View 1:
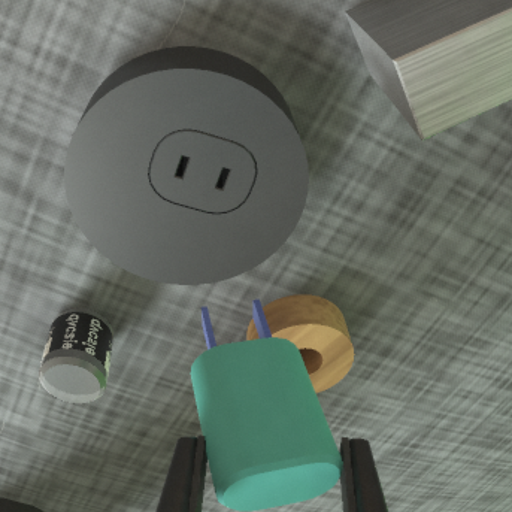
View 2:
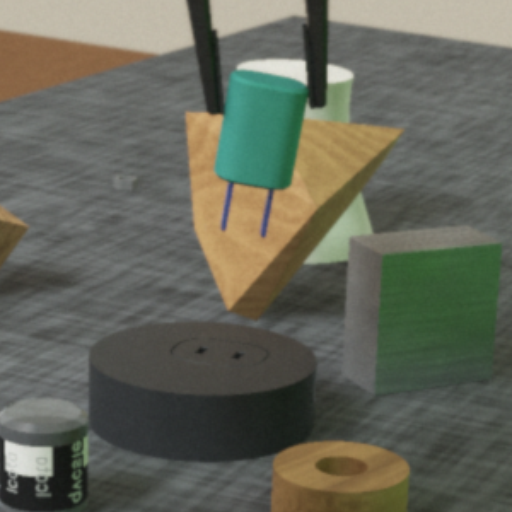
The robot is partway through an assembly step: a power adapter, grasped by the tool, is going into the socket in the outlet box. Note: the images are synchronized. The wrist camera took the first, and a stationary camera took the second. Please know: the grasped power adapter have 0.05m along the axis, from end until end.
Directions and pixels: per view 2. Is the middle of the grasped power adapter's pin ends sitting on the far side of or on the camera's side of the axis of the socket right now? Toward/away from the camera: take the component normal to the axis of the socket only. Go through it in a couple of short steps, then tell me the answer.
View 2: leading end at [242, 231], socket at [219, 352]
View 1: leading end at [230, 311], socket at [202, 173]
Let g be the gap along the axis, d the offset away from view 2's camera, and s the offset to the right in view 2
s ≈ 6.2 mm
In view 2 it looks 38.9 mm out along the axis: 0.95 g + 0.32 d = 38.9
In view 1 it looks 33.8 mm out along the axis: 0.46 g - 0.89 d = 33.8
Solving: g = 45.8 mm, d = -14.3 mm
Final answer: camera's side

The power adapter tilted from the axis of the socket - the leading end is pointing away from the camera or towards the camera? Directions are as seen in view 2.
away

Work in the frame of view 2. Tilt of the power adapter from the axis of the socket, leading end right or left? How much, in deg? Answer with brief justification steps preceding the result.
Leading end at [242, 231]
50 mm back along its center line: [270, 80]
If it were straight, that would be at [247, 76]
The difference has a component of 22.3 px right
At about 3.26 px/mm, that's 22.3 / 3.26 = 6.8 mm
Its rear end leans asin(6.8 / 50) = 8° that way, so its leading end points left
Final answer: 8° left

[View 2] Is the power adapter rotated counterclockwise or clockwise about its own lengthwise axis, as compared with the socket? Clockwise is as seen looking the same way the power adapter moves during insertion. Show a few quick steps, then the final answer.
Across its leading end, its midline runs from [220, 227] to [265, 235]
Matched to the socket, that would run from [221, 225] to [263, 237]
So it's rolled about 20° counterclockwise
Final answer: counterclockwise
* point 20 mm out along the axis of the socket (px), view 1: [203, 208]
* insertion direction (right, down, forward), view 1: [-0.11, -0.43, 0.90]
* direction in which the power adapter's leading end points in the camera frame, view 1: [-0.24, -0.46, 0.85]
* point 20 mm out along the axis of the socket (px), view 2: [221, 295]
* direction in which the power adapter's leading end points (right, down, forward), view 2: [-0.23, 0.90, 0.36]
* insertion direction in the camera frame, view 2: [-0.09, 0.93, 0.35]
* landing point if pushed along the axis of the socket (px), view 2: [238, 367]
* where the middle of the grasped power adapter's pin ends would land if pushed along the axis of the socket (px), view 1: [223, 213]

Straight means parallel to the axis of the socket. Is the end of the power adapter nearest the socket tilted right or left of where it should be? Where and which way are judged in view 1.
left

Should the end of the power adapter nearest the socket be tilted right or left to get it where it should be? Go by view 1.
right
